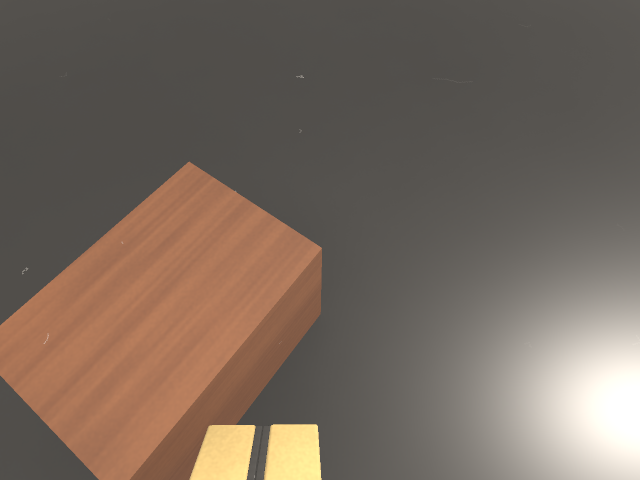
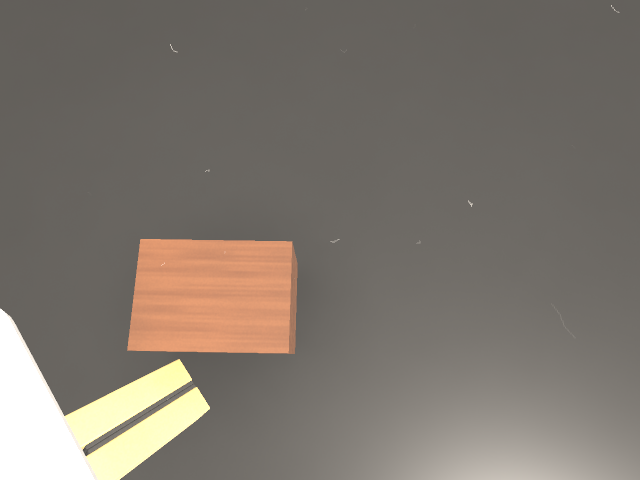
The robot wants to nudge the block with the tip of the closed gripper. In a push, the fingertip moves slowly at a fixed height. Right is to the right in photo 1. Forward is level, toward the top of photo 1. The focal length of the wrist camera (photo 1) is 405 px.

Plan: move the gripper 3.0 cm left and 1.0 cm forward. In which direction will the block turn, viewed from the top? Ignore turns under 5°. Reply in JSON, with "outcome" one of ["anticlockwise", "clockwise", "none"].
{"outcome": "clockwise"}

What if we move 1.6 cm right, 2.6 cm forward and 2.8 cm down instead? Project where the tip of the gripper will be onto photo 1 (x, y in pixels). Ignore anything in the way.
[333, 361]
